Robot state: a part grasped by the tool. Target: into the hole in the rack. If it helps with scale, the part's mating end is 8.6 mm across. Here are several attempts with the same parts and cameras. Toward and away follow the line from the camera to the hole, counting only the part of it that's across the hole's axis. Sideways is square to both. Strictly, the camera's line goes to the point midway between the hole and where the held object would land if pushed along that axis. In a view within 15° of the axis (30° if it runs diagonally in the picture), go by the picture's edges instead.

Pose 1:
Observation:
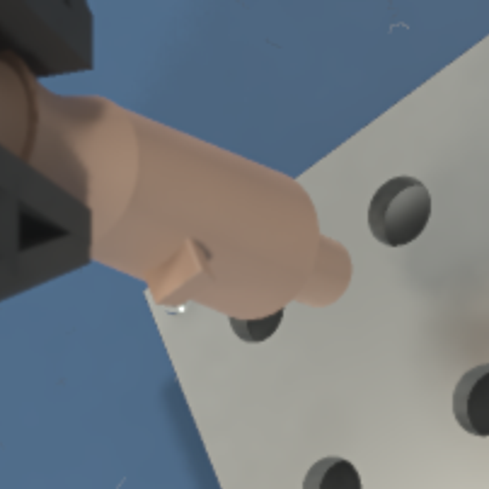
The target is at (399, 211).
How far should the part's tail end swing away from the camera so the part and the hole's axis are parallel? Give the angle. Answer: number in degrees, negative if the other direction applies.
0.0
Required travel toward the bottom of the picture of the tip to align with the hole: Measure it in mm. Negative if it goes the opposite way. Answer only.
-11.3
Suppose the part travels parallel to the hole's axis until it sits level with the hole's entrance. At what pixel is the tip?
(396, 303)

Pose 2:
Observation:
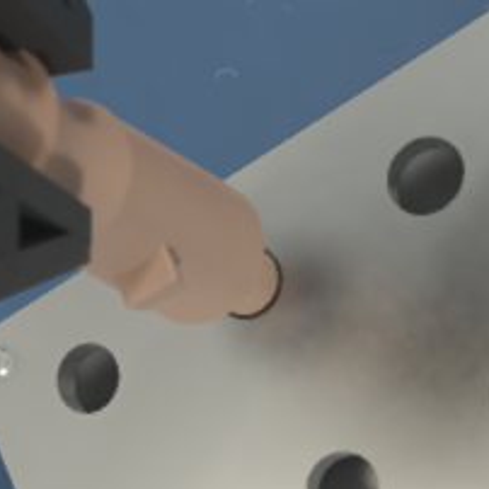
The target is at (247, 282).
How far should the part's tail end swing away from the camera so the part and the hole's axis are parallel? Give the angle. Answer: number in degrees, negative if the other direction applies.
0.0
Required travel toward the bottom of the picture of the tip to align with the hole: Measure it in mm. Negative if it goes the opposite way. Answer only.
0.0
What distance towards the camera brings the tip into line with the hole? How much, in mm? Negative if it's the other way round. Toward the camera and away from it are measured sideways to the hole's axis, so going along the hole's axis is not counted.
0.0
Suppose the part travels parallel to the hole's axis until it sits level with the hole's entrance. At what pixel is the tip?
(247, 282)

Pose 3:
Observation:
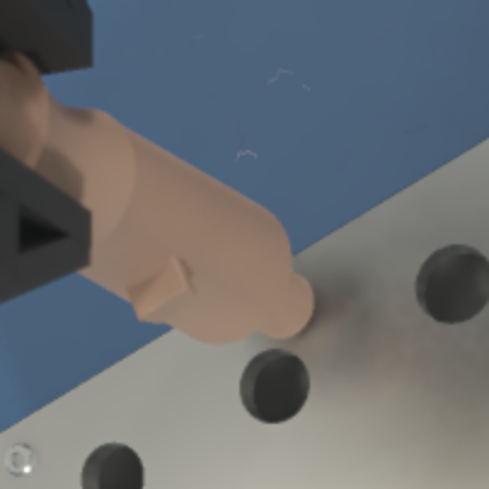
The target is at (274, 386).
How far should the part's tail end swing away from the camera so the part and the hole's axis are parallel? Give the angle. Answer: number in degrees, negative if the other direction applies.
-6.3
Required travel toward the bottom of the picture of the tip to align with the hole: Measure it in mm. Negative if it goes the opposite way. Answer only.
9.6
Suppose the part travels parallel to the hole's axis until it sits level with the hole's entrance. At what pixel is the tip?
(287, 307)

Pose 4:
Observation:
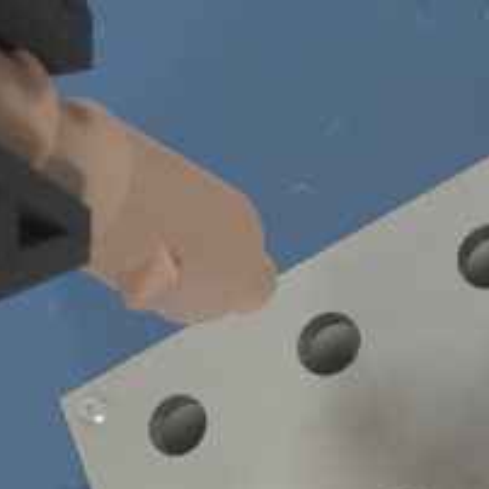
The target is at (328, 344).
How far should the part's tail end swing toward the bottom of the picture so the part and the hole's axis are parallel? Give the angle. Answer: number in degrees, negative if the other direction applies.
-8.8
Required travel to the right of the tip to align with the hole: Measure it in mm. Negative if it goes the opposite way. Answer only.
3.0
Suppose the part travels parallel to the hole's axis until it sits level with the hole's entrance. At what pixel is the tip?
(308, 345)

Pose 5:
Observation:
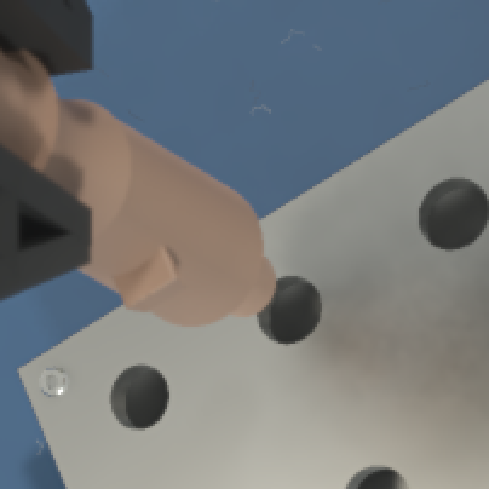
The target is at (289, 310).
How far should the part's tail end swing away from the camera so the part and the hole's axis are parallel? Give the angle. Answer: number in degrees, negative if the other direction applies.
0.0
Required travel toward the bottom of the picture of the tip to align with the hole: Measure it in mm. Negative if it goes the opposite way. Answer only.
0.0
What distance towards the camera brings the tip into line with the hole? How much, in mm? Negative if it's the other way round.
0.0
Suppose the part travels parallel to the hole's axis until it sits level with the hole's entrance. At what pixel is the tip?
(288, 309)

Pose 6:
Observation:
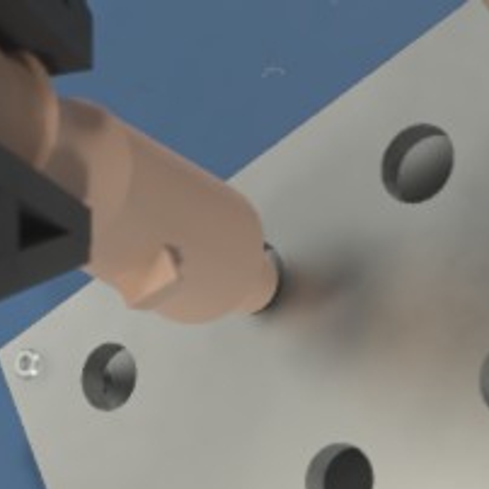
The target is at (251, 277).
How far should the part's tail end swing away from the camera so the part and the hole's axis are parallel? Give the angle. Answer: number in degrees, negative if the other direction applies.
8.4
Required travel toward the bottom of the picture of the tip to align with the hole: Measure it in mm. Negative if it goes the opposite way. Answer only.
-0.7
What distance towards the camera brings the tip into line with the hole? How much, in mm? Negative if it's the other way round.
-1.2
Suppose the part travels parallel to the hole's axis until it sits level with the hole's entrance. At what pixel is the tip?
(257, 285)

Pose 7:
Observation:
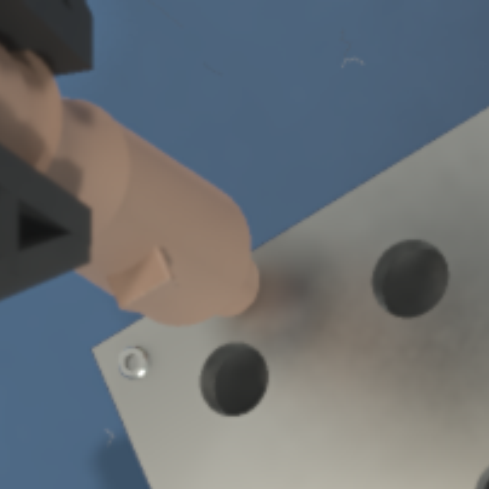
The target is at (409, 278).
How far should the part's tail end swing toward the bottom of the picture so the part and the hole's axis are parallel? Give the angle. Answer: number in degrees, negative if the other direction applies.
0.1
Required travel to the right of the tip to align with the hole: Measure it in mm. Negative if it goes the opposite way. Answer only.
23.9
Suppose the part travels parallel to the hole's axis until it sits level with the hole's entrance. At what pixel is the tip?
(230, 284)

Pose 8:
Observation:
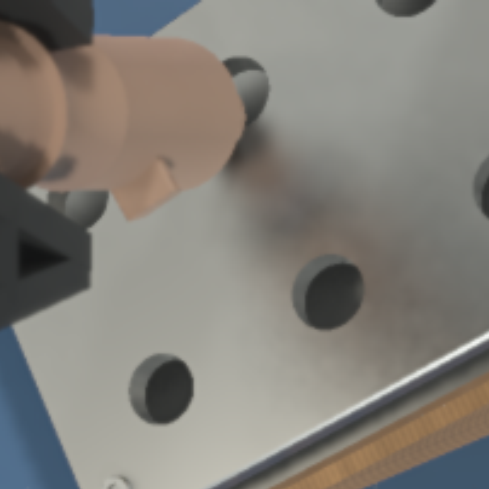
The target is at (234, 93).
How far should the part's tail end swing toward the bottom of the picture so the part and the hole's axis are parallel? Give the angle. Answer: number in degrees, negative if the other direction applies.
-18.4
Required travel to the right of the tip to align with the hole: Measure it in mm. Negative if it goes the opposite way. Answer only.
1.0
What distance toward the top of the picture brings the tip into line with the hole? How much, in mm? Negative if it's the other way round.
4.5
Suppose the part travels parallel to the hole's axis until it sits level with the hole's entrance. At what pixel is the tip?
(227, 128)
